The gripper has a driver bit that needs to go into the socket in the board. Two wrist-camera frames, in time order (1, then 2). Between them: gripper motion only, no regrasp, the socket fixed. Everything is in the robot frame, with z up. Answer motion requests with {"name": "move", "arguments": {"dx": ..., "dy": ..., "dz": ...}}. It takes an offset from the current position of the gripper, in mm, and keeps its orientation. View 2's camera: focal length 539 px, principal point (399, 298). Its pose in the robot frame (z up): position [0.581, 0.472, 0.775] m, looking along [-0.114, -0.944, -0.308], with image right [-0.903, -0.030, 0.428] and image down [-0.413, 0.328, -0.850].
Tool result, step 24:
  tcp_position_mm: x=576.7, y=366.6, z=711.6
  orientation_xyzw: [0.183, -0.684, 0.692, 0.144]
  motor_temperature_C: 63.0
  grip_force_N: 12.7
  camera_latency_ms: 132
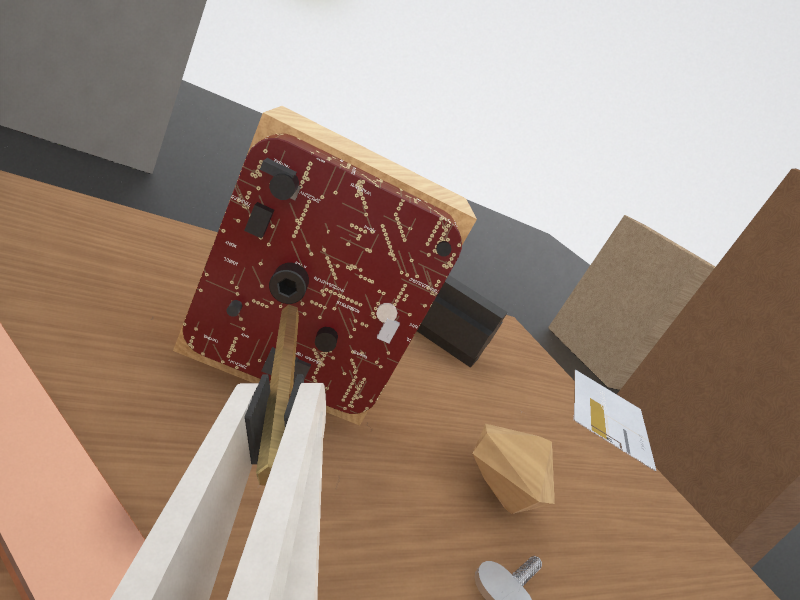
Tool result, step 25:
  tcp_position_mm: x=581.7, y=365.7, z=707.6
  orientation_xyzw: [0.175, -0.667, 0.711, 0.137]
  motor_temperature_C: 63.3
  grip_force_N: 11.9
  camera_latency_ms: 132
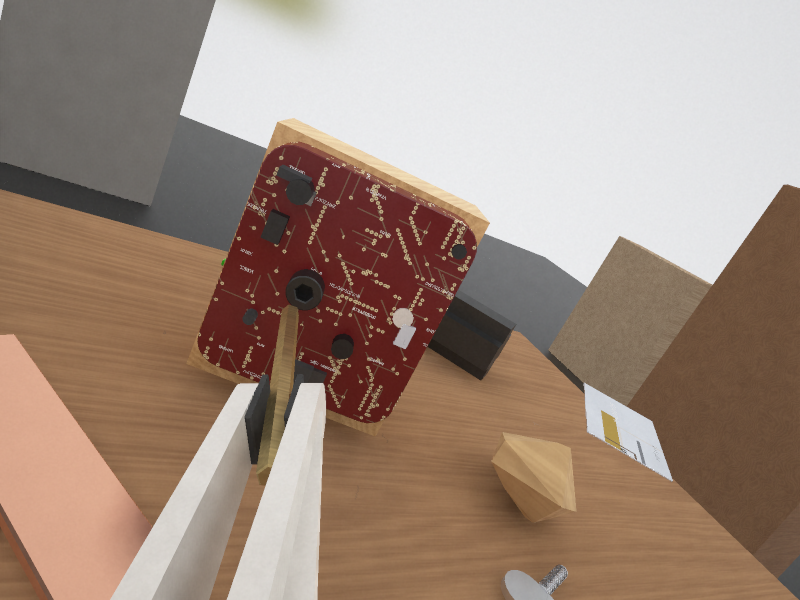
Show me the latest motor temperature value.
63.3 C
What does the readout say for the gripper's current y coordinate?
365.7 mm
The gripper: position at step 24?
x=576.7, y=366.6, z=711.6
